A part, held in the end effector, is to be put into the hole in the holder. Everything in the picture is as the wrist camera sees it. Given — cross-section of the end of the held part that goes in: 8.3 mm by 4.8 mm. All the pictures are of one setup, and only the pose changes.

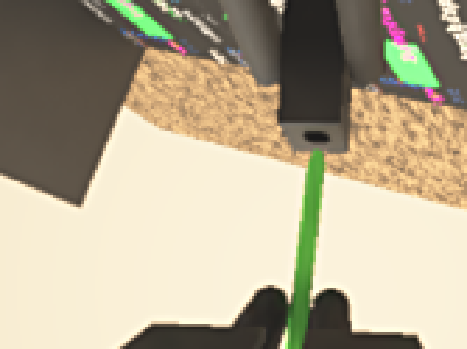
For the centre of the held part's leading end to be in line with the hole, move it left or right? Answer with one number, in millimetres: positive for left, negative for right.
0.3

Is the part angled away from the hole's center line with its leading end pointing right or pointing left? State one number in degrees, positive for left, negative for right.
-3

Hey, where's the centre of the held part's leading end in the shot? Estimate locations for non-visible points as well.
(317, 154)

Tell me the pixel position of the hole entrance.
(316, 137)

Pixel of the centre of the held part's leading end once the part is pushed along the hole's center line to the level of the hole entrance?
(317, 140)

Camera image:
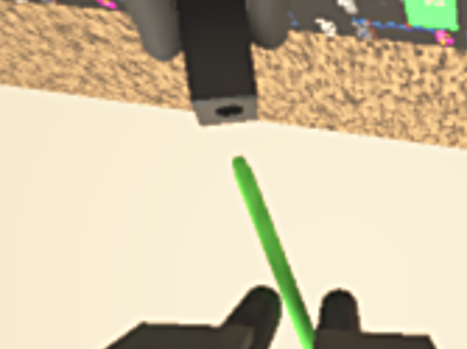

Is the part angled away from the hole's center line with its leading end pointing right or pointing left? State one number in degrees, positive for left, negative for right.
14

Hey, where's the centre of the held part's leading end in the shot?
(236, 157)

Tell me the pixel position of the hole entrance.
(229, 111)

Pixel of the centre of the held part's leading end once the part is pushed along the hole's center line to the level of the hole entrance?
(229, 102)

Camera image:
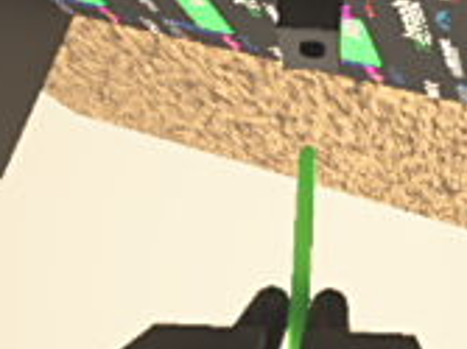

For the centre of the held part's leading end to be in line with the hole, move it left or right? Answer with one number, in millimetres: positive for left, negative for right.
0.0

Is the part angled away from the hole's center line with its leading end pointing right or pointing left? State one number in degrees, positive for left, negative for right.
0

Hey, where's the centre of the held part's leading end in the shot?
(307, 147)

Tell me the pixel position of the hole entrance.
(312, 49)

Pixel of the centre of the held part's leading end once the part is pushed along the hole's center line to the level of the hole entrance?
(312, 49)

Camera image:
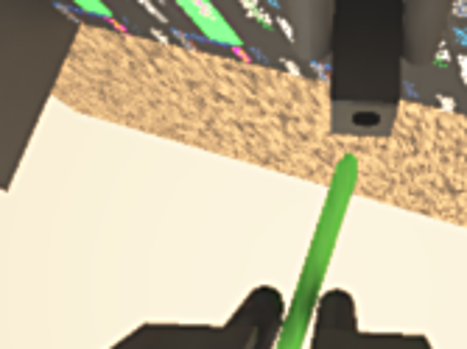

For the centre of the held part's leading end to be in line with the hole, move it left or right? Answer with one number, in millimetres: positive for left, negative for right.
-3.2

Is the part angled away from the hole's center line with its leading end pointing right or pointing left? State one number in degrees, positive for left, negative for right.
-15

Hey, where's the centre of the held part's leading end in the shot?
(351, 157)

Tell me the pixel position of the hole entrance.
(366, 119)

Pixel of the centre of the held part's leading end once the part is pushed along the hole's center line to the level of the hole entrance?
(352, 135)

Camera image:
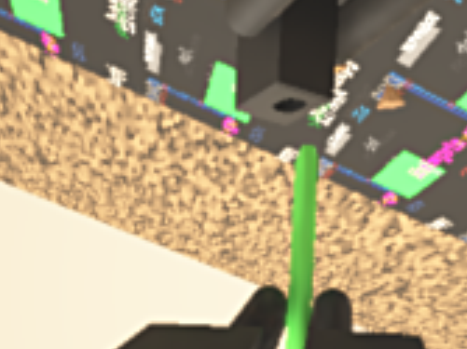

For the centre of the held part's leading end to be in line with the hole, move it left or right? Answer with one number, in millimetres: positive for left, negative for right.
5.2

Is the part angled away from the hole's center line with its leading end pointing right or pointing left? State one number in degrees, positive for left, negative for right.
0

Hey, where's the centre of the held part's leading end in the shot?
(307, 147)

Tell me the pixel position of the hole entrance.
(289, 105)

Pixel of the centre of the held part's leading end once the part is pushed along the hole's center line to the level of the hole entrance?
(309, 112)

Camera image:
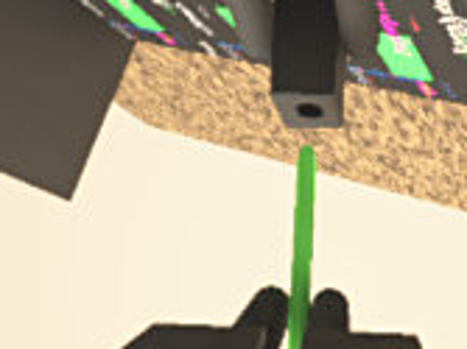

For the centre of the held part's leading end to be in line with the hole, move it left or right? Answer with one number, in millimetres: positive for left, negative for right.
0.0

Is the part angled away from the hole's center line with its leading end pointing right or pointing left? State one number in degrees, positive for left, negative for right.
0

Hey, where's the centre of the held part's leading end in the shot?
(307, 147)

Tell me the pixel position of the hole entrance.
(309, 111)

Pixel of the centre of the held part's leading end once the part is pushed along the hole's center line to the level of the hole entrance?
(309, 111)

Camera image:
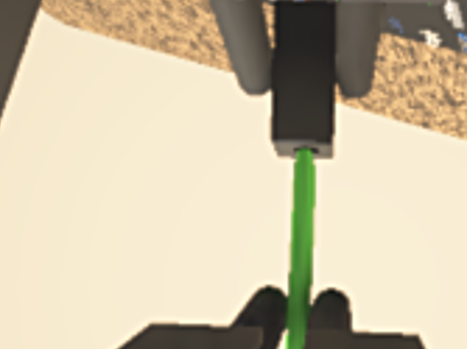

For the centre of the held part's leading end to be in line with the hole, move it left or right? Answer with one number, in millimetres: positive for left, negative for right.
-0.2

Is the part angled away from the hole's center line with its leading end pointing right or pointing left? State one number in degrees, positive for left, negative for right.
-1

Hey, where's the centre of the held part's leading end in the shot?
(305, 152)

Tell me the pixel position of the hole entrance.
(306, 150)

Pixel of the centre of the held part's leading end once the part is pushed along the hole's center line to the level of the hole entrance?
(305, 149)

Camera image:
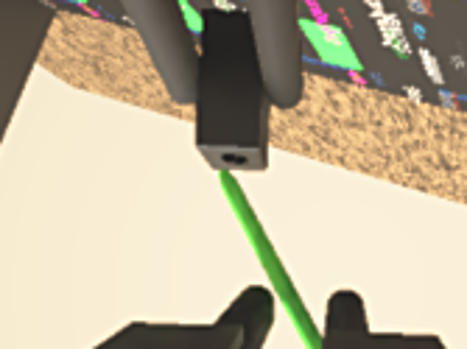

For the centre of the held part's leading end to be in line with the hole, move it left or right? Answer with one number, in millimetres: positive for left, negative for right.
-2.7

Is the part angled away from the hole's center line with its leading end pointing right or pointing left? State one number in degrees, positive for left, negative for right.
27

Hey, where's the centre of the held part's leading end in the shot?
(223, 173)

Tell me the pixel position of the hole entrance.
(234, 159)

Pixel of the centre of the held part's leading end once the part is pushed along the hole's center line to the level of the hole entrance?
(224, 161)
